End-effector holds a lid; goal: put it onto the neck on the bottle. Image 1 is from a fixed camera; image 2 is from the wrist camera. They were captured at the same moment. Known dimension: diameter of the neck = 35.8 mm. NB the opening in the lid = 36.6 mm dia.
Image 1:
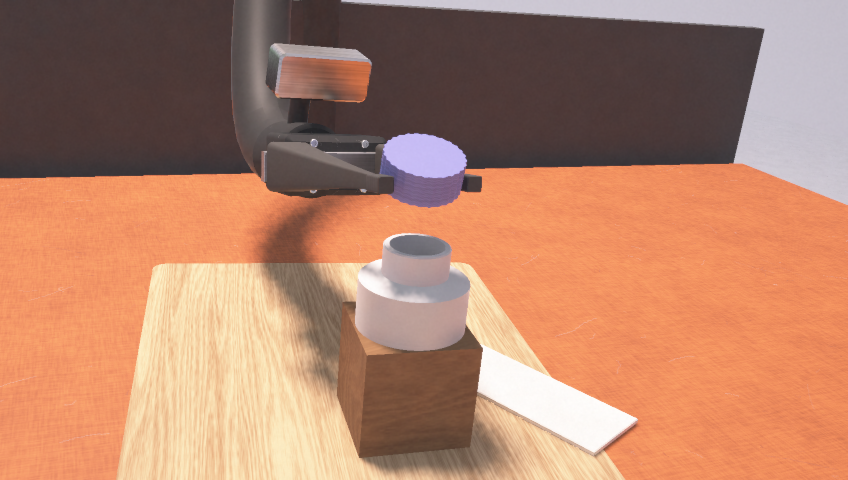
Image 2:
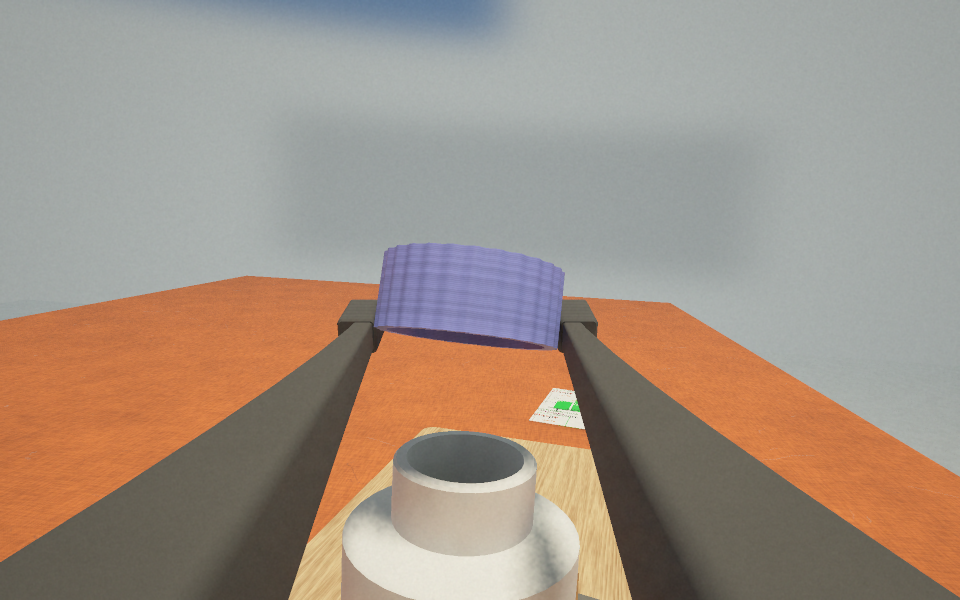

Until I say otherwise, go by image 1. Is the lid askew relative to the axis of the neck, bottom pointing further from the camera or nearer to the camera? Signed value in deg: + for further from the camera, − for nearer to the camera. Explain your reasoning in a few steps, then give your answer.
If it were straight, the lid would be seen about 73° from end-on
It's seen about 58° from end-on
Its top leans 73 - 58 = 15° nearer to the camera, so its bottom points further from the camera
Answer: +15

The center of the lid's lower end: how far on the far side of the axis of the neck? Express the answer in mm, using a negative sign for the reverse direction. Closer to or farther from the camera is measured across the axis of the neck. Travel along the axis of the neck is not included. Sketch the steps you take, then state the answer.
Image 1: bottom at (419, 183), neck at (417, 244)
Image 2: bottom at (465, 339), neck at (465, 456)
Let g be the gap along the axis, d the offset away from image 1's camera, and s the offset to the right in image 1
s ≈ -1.8 mm
In image 1 it looks 31.2 mm out along the axis: 0.93 g + 0.36 d = 31.2
In image 2 it looks 26.1 mm out along the axis: 0.92 g - 0.35 d + 0.19 s = 26.1
Solving: g = 31.1 mm, d = 6.3 mm
Answer: +6.3

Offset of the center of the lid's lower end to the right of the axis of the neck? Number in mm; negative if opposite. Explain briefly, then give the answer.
Bottom at (419, 183), neck at (417, 244)
Gap along the axis ≈ 31.1 mm
Pushed straight on, it lands at (414, 240)
Its miss has a component of 3.5 px to the left
Scale that way ≈ 1.92 px/mm
Offset = 3.5 / 1.92 = 1.8 mm
Answer: -1.8

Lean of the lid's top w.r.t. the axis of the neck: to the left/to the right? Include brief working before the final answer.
Bottom at (419, 183)
10 mm back along its center line: (422, 167)
If it were straight, that would be at (421, 165)
The difference has a component of 1.4 px to the right
At about 1.98 px/mm, that's 1.4 / 1.98 = 0.7 mm
Its top leans asin(0.7 / 10) = 4° that way, so its bottom points to the left
Answer: right
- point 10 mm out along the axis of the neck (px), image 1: (419, 226)
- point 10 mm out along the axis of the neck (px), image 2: (467, 417)
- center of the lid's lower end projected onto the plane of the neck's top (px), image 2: (459, 466)

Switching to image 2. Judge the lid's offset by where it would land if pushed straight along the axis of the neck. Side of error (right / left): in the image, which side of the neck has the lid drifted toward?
Left

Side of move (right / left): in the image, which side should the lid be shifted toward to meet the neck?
Right

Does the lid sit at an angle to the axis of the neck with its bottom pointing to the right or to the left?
left
